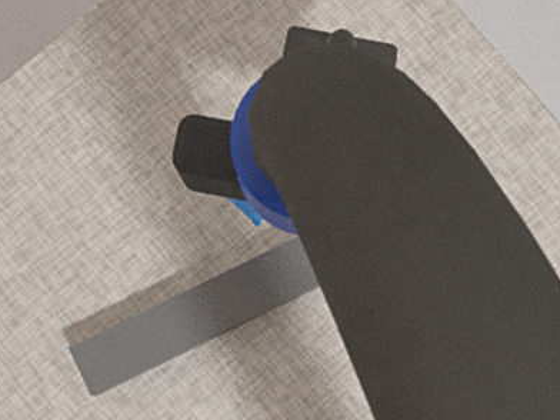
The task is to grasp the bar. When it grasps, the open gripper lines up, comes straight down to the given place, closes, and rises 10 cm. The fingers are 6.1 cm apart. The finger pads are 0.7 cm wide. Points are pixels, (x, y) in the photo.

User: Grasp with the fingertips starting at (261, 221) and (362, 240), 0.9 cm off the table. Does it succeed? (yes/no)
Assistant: no
